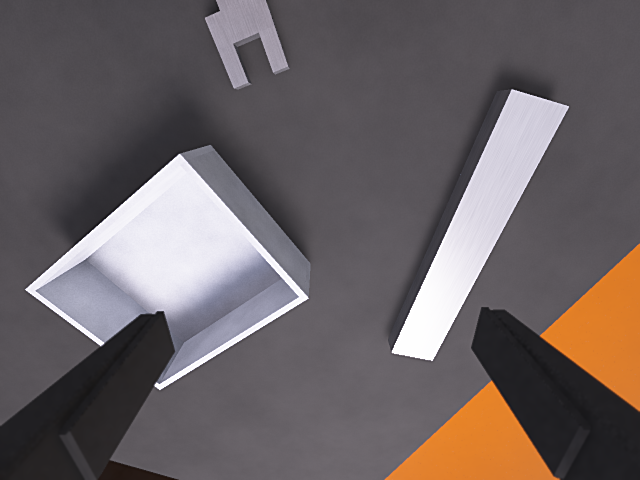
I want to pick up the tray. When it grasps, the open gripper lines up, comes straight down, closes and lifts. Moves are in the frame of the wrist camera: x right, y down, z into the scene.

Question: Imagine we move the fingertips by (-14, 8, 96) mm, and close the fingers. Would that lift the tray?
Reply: Yes.

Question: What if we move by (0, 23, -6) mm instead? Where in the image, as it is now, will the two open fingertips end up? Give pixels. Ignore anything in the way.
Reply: (159, 416) and (486, 413)

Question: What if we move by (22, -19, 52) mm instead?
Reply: (270, 258) and (462, 256)

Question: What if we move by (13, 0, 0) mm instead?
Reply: (213, 331) and (518, 327)
